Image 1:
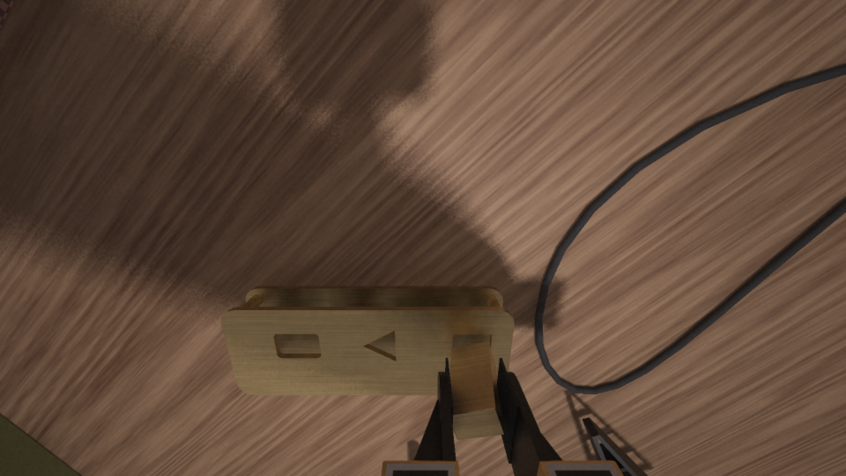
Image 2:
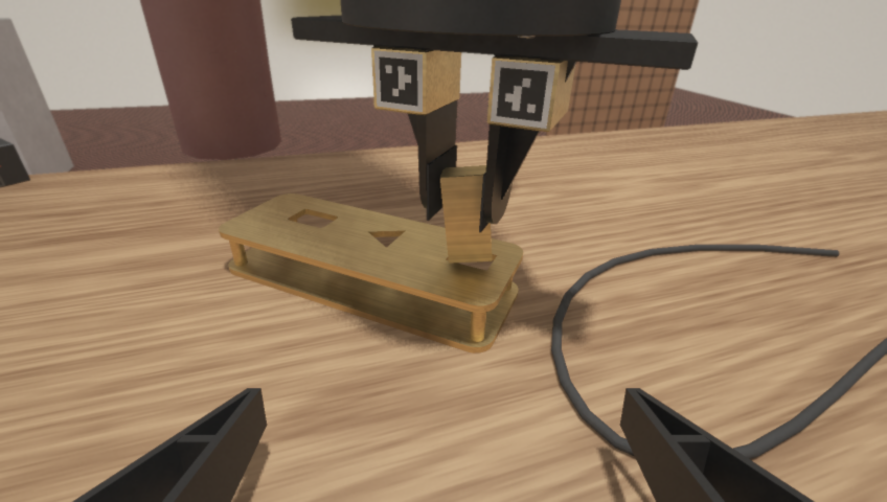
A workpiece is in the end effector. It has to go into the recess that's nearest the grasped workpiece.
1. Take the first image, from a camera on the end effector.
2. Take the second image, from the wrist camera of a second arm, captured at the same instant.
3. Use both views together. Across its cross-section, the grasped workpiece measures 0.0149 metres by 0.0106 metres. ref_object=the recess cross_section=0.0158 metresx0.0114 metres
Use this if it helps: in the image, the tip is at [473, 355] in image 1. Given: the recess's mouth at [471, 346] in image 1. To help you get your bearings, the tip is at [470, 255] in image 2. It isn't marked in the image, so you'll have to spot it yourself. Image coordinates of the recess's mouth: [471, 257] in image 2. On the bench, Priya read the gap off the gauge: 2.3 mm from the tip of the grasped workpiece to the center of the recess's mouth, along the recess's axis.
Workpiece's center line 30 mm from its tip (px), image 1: [475, 422]
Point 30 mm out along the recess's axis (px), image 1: [486, 412]
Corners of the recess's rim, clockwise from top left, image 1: [452, 334], [492, 334], [489, 357], [451, 357]
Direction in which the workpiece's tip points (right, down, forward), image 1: [0.14, -0.31, 0.94]
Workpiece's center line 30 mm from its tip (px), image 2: [464, 173]
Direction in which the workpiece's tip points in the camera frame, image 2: [0.09, 0.89, 0.45]
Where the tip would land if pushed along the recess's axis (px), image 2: [470, 261]
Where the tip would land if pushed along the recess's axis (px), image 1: [472, 351]

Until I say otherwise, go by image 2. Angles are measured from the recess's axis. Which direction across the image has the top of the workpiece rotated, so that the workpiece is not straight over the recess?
Left

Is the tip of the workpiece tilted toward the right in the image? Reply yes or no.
yes

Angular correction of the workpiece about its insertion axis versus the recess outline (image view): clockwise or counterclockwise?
clockwise

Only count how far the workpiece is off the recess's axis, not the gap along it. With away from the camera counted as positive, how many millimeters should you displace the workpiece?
2 mm

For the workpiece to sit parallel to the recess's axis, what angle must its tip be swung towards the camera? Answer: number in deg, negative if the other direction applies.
-3

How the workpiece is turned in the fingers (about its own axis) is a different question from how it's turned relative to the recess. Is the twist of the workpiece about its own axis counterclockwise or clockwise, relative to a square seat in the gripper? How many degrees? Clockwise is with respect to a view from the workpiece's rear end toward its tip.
Counterclockwise, 19°
